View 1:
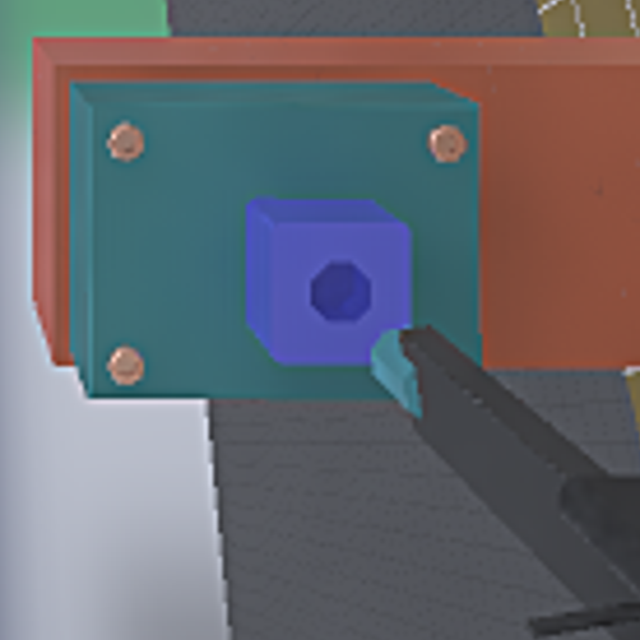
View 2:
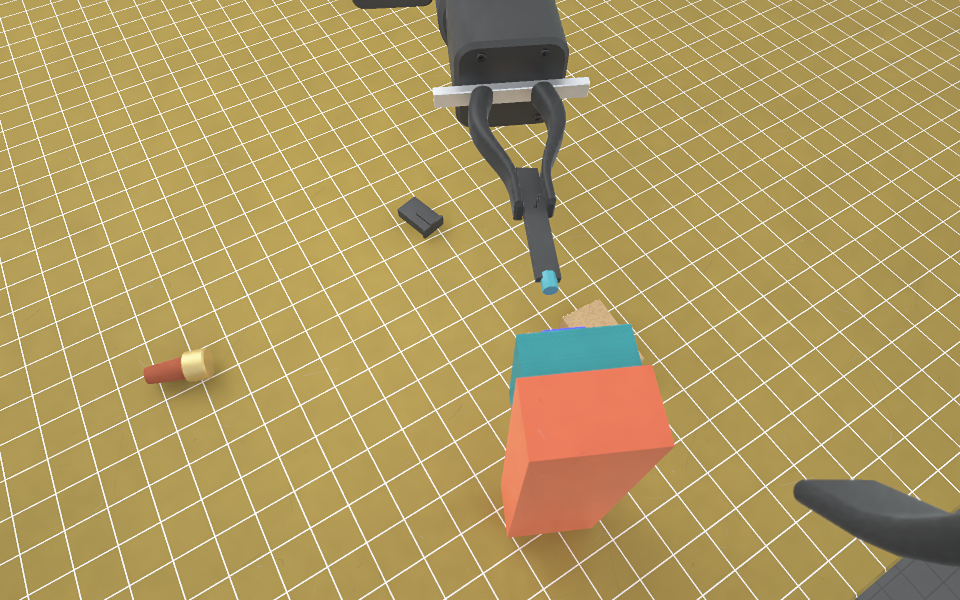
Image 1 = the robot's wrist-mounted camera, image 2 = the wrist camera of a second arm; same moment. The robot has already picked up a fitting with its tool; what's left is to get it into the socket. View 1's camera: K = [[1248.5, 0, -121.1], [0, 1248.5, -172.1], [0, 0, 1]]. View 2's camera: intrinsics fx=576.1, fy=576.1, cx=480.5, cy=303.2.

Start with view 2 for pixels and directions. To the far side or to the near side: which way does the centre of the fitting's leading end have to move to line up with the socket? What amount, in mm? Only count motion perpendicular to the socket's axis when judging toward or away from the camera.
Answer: 2 mm to the far side
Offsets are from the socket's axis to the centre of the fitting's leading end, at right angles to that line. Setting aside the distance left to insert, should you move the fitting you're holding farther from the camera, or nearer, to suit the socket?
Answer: Farther
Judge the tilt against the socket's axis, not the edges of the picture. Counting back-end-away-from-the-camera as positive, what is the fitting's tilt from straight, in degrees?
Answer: 2 degrees
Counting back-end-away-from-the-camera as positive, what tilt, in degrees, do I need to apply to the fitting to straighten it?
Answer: -2 degrees
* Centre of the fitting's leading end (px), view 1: (400, 357)
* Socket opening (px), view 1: (341, 293)
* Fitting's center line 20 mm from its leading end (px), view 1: (488, 439)
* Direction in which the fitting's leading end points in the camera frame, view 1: [-0.02, 0.01, 1.00]
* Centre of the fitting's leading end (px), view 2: (550, 290)
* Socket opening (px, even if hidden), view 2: (561, 338)
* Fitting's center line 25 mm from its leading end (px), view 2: (541, 246)
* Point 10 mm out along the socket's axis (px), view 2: (557, 318)
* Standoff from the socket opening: 23 mm
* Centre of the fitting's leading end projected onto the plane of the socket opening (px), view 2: (559, 337)
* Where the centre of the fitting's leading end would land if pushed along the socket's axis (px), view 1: (330, 287)
